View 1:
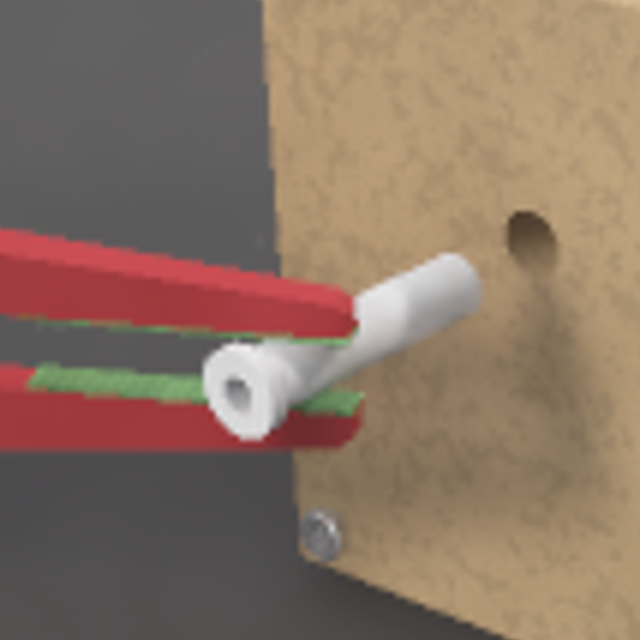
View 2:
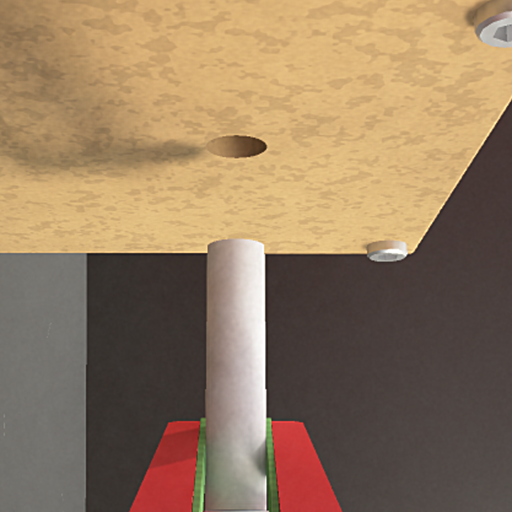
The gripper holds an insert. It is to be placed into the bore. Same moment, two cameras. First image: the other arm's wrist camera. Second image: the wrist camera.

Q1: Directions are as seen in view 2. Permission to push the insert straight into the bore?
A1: Yes. It's lined up and straight, so slide it straight in.
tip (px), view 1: [457, 284]
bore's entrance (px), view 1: [532, 244]
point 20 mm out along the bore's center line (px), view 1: [407, 306]
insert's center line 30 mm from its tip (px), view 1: [254, 386]
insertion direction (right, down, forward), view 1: [0.53, -0.40, 0.75]
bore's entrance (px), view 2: [236, 147]
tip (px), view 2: [235, 246]
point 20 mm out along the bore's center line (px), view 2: [236, 306]
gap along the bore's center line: 12.6 mm
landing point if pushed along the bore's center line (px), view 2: [235, 148]
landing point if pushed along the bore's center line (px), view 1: [534, 245]
